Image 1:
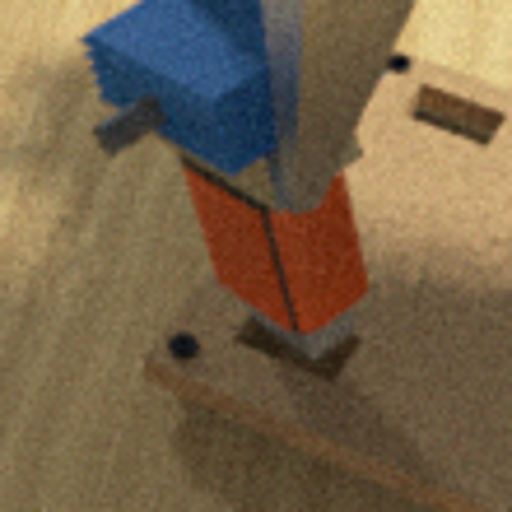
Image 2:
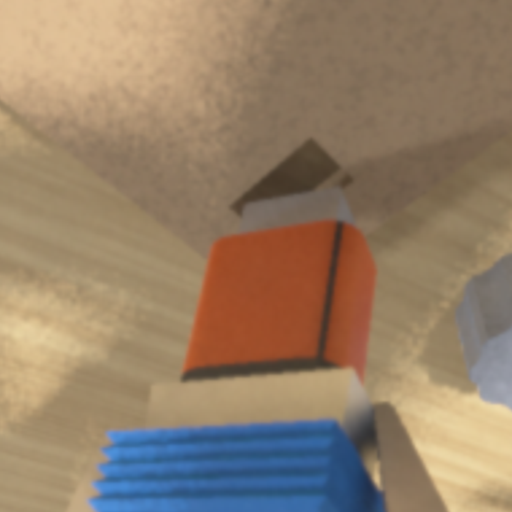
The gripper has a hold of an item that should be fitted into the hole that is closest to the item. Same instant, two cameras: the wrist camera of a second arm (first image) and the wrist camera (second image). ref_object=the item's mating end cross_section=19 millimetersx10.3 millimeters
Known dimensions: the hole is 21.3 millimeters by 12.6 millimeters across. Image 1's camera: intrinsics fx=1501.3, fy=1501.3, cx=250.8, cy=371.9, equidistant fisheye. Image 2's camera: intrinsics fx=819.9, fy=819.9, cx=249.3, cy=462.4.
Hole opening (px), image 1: (297, 339)
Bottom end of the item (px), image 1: (303, 324)
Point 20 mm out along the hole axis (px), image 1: (302, 267)
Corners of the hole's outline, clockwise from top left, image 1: (263, 297), (362, 338), (333, 384), (232, 340)
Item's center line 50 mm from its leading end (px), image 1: (244, 106)
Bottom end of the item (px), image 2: (301, 213)
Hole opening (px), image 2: (290, 193)
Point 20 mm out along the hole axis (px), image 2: (294, 262)
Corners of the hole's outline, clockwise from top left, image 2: (227, 206), (311, 136), (354, 180), (271, 244)
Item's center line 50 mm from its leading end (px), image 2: (260, 449)
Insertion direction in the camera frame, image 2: [-0.01, -0.80, 0.60]
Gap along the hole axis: 6 mm
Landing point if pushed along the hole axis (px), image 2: (299, 193)
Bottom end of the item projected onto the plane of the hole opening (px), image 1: (301, 346)
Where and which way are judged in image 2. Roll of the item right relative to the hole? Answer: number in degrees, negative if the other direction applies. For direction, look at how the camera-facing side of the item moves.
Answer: 22
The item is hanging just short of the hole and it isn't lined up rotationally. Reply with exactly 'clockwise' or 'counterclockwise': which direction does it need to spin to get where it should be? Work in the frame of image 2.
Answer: counterclockwise
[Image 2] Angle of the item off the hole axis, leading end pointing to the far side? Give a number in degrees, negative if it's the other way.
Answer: -10
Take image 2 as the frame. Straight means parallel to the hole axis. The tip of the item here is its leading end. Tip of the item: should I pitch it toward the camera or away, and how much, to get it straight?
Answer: Away, 10°
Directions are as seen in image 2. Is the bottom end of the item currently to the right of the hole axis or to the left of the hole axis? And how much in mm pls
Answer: Right, 2 mm
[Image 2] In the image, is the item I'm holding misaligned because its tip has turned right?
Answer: Yes
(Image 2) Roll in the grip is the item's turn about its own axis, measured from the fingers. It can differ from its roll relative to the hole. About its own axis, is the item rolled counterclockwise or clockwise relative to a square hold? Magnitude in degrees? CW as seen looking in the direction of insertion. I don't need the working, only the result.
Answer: Counterclockwise, 15°
